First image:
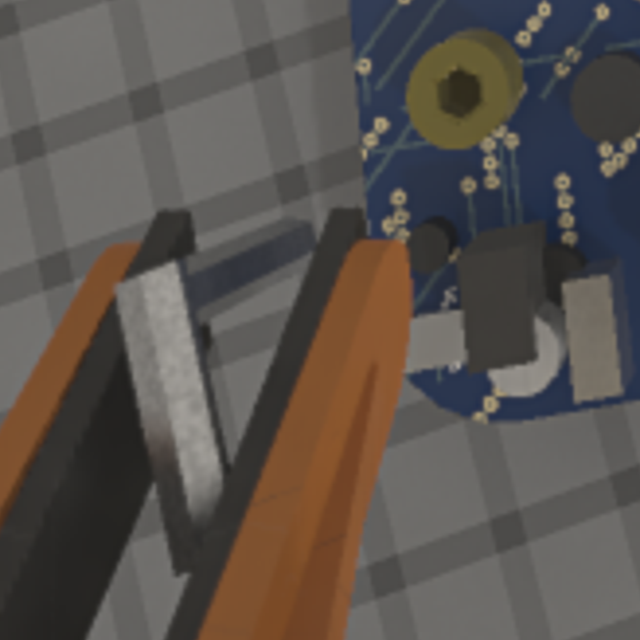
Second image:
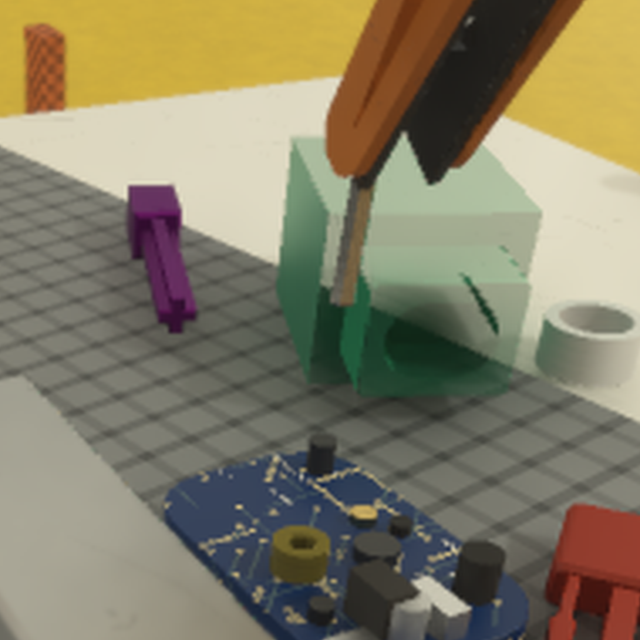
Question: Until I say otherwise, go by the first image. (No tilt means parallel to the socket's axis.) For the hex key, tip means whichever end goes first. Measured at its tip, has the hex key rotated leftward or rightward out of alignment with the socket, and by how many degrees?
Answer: Leftward, 8°

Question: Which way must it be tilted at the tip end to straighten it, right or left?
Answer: right

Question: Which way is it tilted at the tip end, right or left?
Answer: left

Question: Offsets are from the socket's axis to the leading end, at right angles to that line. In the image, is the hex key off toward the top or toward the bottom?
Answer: Bottom

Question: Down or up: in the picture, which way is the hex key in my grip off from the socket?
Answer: down

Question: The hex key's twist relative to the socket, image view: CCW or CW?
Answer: CCW

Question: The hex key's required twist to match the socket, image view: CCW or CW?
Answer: CW

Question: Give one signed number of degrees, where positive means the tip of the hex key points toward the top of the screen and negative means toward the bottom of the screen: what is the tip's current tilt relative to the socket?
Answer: -10

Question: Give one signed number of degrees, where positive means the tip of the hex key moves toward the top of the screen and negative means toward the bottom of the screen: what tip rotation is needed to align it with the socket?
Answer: 10

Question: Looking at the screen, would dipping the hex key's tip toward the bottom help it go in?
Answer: No
